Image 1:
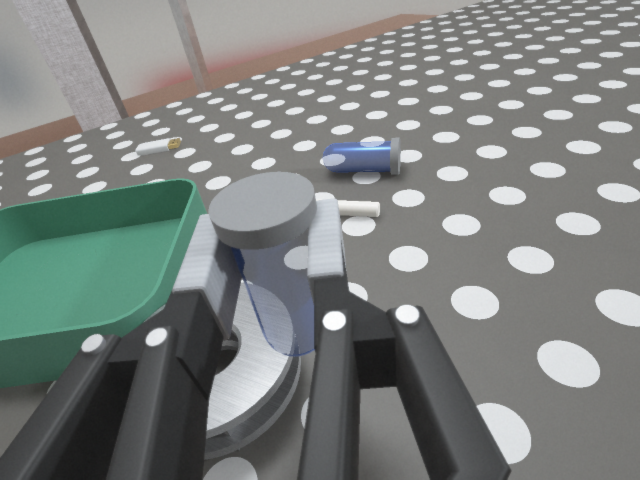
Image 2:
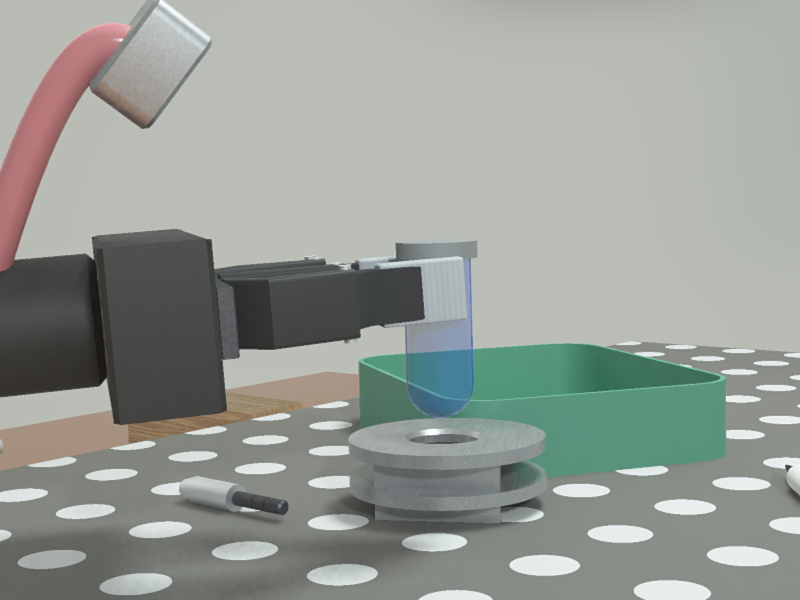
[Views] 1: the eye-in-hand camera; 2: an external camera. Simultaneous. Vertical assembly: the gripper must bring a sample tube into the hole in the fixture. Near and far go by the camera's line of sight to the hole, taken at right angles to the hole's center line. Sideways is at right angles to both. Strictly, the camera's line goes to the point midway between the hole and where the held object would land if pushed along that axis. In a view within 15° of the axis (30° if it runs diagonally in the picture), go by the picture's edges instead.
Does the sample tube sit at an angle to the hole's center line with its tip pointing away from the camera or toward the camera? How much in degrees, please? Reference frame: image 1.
0°

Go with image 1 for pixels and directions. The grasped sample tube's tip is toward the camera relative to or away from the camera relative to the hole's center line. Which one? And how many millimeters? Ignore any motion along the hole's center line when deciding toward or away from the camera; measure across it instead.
Toward, 34.4 mm

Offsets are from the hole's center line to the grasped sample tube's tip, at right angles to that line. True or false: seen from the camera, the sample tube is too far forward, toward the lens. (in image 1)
True

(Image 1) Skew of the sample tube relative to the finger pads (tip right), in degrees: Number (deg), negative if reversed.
0
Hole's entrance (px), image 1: (206, 348)
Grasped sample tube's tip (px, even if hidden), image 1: (300, 341)
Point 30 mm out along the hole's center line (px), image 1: (183, 305)
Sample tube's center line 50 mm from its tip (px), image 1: (274, 245)
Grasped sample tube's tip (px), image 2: (440, 416)
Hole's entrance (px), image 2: (443, 436)
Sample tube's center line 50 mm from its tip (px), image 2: (437, 288)
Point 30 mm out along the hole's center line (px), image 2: (441, 366)
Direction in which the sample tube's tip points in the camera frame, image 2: [0.03, 1.00, 0.09]
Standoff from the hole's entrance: 17.7 mm
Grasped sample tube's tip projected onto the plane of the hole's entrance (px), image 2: (442, 461)
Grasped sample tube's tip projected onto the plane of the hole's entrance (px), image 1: (308, 367)

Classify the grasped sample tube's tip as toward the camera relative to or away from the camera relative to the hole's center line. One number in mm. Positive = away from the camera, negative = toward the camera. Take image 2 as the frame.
-51.1

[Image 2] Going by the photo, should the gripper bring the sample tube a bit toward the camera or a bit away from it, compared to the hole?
A bit away from the camera, 51.1 mm.
